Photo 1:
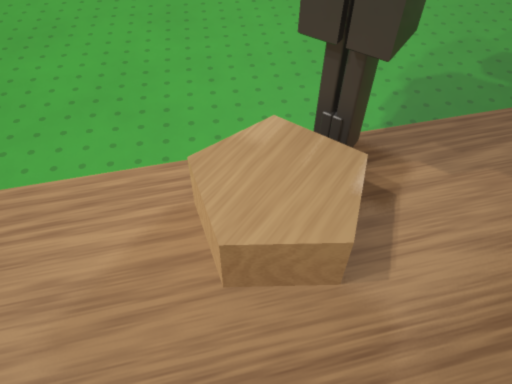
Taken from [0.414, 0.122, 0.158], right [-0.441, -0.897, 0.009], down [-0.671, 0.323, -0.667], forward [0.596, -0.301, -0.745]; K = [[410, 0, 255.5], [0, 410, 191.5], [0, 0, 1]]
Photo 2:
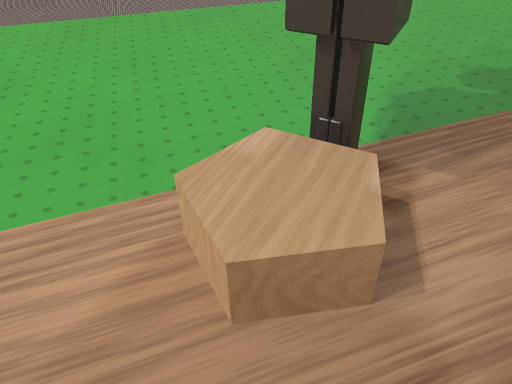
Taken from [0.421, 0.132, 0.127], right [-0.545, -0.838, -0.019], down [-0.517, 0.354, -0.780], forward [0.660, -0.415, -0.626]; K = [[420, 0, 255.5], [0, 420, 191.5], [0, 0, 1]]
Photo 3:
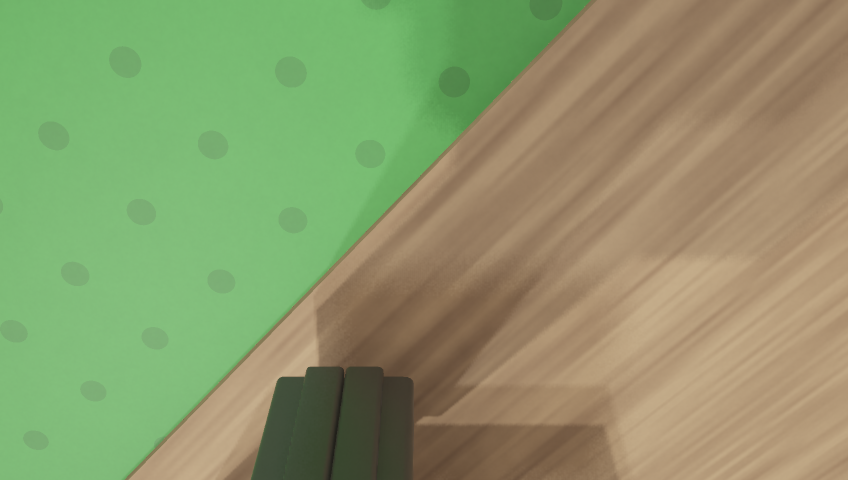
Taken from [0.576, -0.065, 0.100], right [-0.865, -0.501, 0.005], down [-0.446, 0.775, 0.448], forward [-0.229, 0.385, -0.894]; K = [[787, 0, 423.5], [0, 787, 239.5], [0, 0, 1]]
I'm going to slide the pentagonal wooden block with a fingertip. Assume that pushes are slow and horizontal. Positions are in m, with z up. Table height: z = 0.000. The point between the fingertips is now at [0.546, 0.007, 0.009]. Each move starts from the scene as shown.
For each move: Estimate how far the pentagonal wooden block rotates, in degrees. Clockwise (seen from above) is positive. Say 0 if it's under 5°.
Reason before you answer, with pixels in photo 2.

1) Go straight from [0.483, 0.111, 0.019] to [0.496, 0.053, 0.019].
Center of mass: [283, 216]
Path: [202, 352] to [332, 239]
Looking along the push, its line passes 0.023 m right of the center of mass.
Pushing on the right turns it counterclockwise.
Answer: -25

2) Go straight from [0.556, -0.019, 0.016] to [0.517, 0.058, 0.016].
Center of mass: [283, 216]
Path: [358, 122] to [283, 219]
Looking along the push, its line passes 0.001 m left of the center of mass.
That leaves almost no lever to turn it.
Answer: 0

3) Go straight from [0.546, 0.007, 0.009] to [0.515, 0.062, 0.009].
Center of mass: [283, 216]
Path: [332, 156] to [279, 237]
Looking along the push, its line passes 0.001 m left of the center of mass.
That leaves almost no lever to turn it.
Answer: 0
